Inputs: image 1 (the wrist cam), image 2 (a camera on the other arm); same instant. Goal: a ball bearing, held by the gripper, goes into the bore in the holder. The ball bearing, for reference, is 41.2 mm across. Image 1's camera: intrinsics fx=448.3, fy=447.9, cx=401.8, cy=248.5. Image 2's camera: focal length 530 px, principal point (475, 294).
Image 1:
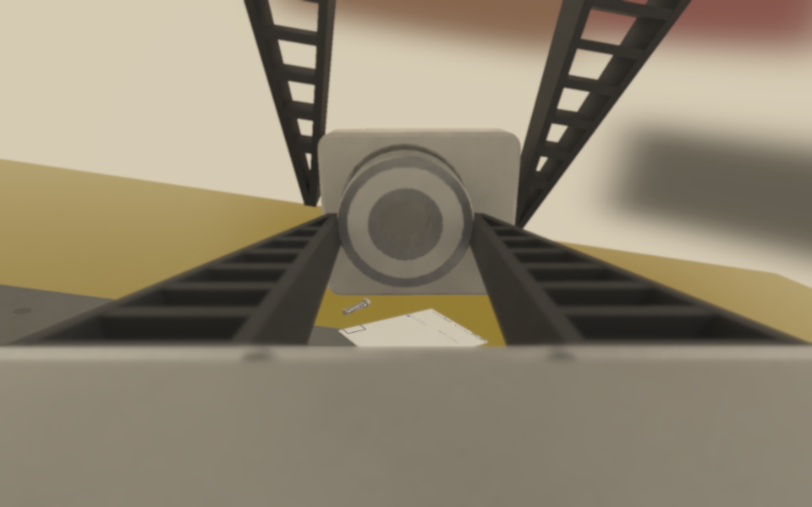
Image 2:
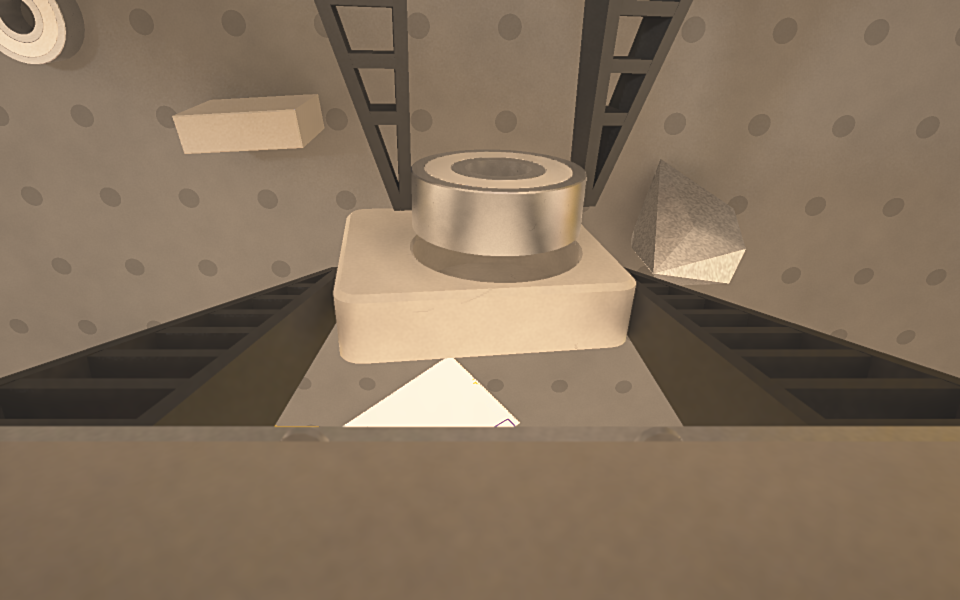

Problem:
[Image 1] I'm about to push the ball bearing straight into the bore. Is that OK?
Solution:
Yes. It's lined up and straight, so slide it straight in.

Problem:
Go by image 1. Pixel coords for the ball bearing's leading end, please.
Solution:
(405, 213)

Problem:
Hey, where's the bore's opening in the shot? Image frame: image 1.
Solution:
(404, 208)

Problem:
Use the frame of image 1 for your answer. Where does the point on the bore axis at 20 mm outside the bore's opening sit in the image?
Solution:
(404, 224)

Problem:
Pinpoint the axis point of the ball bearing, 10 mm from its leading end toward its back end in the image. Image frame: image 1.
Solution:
(405, 221)

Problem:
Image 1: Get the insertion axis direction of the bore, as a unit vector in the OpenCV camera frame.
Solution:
[0.00, -0.33, 0.94]

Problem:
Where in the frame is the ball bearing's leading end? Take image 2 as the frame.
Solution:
(495, 223)

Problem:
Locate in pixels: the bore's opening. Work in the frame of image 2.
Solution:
(496, 245)

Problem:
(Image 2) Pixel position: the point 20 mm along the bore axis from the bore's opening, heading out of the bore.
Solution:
(499, 166)

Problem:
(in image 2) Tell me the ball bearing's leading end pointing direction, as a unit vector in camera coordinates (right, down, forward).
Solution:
[-0.02, 0.89, 0.46]

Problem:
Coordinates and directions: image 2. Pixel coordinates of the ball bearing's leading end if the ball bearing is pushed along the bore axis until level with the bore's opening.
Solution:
(494, 245)

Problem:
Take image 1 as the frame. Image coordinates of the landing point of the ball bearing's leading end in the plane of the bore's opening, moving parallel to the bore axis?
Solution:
(404, 209)
